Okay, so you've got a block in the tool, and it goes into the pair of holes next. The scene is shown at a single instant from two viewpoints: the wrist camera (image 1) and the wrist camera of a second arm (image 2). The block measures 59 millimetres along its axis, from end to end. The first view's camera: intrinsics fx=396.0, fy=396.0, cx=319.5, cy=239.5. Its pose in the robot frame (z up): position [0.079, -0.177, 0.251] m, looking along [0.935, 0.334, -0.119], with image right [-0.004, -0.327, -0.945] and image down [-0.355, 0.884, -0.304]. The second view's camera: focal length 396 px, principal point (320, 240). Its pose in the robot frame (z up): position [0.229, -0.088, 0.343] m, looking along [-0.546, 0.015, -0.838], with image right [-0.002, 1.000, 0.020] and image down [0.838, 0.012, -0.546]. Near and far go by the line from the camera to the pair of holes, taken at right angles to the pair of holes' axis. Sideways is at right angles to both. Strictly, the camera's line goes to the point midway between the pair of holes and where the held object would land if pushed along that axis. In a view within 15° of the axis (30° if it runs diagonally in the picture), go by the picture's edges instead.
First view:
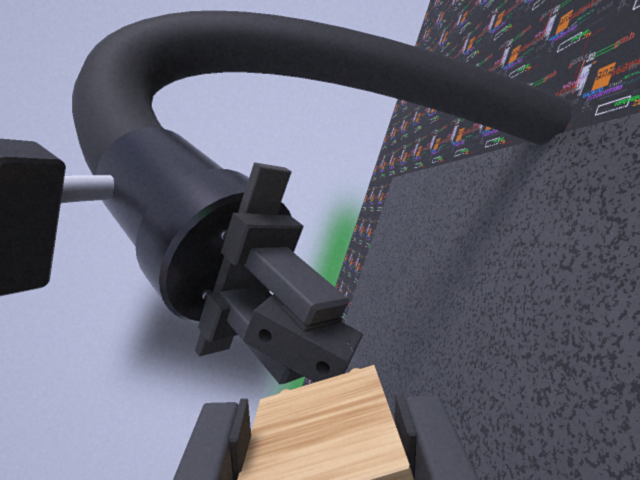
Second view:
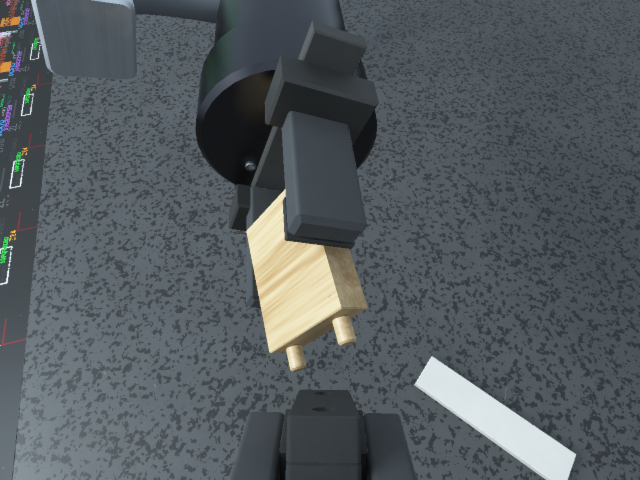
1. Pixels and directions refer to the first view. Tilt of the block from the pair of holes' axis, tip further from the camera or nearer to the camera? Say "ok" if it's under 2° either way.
further
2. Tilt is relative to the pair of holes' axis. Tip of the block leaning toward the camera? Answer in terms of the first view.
No
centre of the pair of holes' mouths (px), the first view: (293, 351)
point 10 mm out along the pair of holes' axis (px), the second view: (324, 361)
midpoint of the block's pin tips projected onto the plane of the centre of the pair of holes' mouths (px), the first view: (330, 370)
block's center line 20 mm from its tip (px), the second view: (307, 298)
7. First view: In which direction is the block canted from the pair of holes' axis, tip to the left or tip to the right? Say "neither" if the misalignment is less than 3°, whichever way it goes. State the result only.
left
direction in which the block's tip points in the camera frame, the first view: [-0.01, -0.10, 1.00]
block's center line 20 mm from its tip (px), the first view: (322, 416)
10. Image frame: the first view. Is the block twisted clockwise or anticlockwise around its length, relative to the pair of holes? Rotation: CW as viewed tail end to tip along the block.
anticlockwise
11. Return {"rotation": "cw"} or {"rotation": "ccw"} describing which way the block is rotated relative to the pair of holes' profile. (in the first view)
{"rotation": "ccw"}
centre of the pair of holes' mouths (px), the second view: (323, 400)
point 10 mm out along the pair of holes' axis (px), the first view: (283, 365)
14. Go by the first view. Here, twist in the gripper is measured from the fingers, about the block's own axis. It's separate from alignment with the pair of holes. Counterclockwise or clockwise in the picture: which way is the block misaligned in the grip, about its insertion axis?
counterclockwise
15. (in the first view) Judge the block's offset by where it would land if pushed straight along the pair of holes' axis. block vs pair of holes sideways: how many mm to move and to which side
15.3 mm, left
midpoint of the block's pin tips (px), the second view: (321, 357)
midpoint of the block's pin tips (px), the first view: (321, 385)
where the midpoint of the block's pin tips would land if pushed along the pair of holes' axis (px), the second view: (321, 392)
